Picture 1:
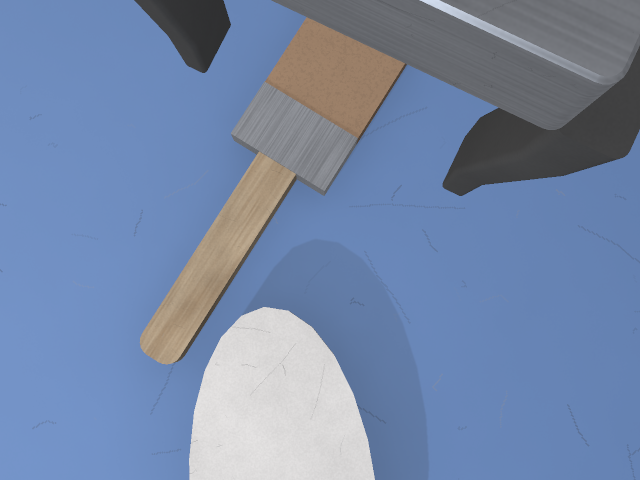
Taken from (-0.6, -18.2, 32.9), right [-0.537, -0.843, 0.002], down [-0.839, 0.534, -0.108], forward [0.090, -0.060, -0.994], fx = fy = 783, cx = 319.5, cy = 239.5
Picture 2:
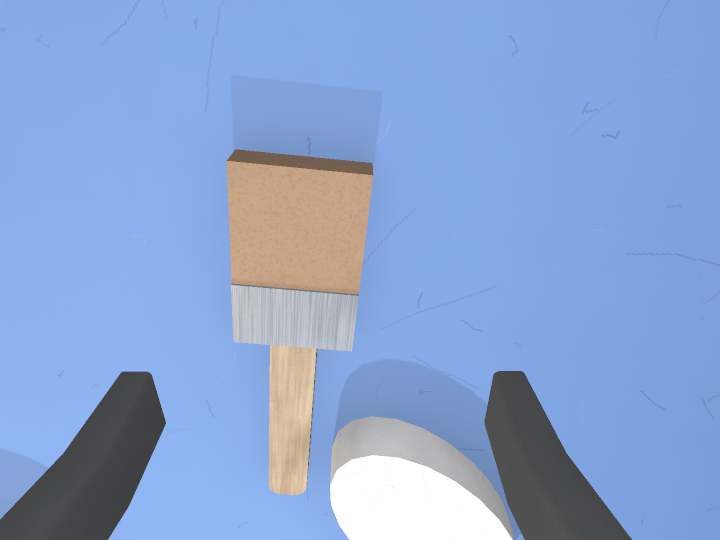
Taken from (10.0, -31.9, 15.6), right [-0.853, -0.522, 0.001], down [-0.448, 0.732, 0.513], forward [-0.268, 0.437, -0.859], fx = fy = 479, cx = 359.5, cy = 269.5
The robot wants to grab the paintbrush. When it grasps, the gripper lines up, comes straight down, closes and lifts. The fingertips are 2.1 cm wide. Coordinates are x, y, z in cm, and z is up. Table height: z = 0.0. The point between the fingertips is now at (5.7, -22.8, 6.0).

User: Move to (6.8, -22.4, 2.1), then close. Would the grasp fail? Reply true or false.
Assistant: true
